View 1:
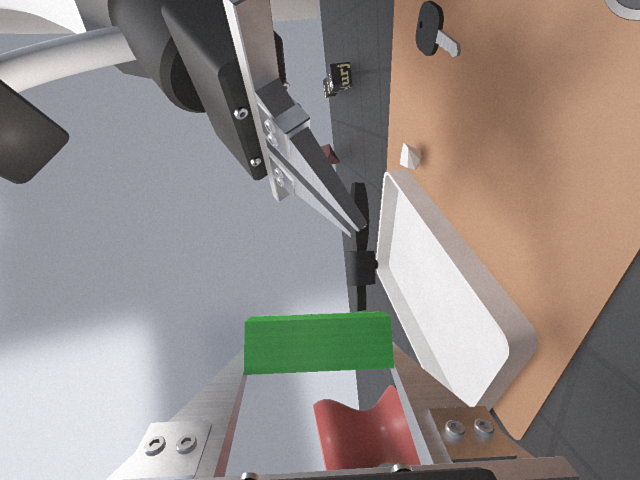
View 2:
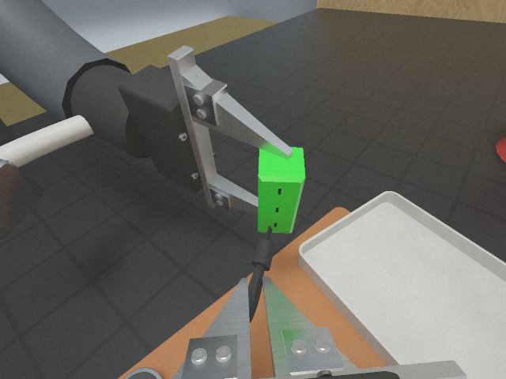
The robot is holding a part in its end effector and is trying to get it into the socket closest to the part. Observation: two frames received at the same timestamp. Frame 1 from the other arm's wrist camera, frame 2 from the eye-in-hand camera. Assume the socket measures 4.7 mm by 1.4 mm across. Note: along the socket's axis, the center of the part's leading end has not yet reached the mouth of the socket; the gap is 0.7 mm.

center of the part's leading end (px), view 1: (361, 310)
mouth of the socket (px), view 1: (356, 312)
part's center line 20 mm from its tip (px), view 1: (360, 259)
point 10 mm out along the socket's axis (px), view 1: (355, 287)
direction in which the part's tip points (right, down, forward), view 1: [0.03, 1.00, 0.01]
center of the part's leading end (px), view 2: (270, 227)
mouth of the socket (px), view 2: (275, 225)
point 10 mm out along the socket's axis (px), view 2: (275, 241)
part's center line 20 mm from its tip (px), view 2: (262, 260)
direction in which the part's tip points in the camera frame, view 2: [0.25, -0.78, 0.57]
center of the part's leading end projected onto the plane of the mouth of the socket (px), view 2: (270, 226)
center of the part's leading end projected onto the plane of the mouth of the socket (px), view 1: (361, 312)
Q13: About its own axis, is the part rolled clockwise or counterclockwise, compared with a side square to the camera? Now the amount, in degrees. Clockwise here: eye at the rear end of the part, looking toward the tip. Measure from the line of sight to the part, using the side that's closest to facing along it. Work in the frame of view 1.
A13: Unclear from this view: somewhere between 26° counterclockwise and 70° counterclockwise. A closer look or another angle would help.
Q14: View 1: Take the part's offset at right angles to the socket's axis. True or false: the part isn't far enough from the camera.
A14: True
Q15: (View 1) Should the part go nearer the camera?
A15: No
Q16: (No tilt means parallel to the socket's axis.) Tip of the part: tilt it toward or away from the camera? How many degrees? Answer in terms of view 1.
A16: Toward, 12°
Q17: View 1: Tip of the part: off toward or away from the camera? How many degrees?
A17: Away, 12°
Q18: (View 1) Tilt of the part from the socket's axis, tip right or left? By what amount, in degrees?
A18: 1° left
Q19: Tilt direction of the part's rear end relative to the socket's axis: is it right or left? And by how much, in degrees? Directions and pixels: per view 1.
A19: 1° right
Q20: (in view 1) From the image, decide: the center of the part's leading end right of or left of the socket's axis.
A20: right
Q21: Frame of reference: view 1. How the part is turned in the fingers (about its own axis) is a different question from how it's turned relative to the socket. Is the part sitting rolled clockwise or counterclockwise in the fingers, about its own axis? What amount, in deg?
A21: Hard to tell from this view: probably between 5° counterclockwise and 38° counterclockwise. A closer look or another angle would help.
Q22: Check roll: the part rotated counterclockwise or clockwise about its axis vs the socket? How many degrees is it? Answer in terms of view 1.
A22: Hard to tell from this view: probably between 0° and 32° counterclockwise. A closer look or another angle would help.
